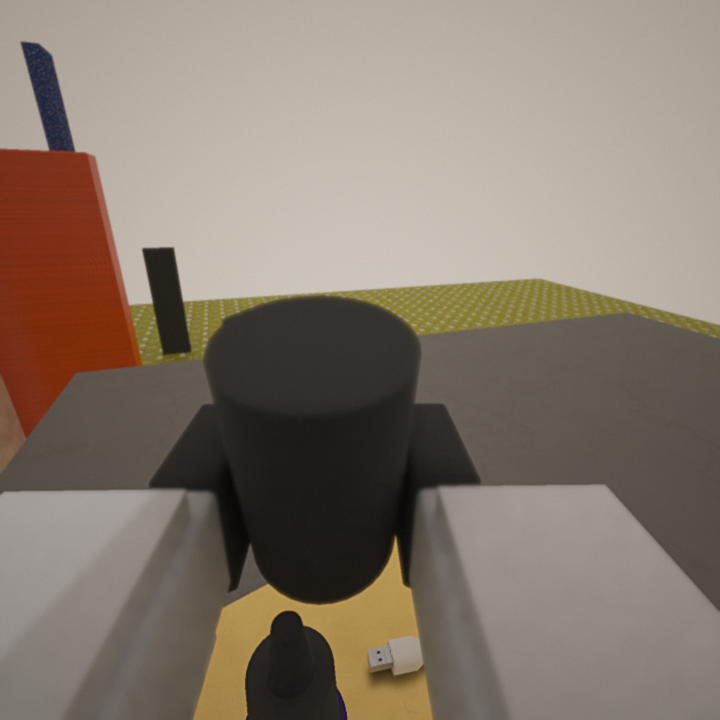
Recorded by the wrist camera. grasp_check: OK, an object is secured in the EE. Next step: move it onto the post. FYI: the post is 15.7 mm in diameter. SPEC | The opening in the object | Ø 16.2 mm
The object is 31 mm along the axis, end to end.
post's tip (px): x=286, y=625
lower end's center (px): x=324, y=528
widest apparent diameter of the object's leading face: 144 px
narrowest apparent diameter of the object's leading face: 132 px
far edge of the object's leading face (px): x=318, y=472
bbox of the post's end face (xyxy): [270, 610, 302, 642]
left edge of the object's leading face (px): x=252, y=539
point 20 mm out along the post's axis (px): x=277, y=525
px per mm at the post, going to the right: 6.9
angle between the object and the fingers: 77.8°
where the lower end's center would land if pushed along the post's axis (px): x=326, y=608
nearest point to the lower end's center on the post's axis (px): x=279, y=544
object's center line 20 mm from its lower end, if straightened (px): x=321, y=402
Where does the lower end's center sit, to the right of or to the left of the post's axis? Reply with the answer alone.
right
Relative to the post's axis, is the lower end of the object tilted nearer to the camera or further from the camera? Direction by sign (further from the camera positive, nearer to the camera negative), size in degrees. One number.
12.1
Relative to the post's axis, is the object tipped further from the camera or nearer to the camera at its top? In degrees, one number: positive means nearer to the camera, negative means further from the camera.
12.1
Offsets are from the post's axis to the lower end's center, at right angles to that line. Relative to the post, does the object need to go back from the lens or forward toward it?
Forward toward the lens, 2 mm.
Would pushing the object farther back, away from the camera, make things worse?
Yes
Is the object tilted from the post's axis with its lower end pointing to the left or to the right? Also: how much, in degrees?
right, 1.7°
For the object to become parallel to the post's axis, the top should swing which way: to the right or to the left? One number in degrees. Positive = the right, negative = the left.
1.7
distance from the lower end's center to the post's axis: 6 mm
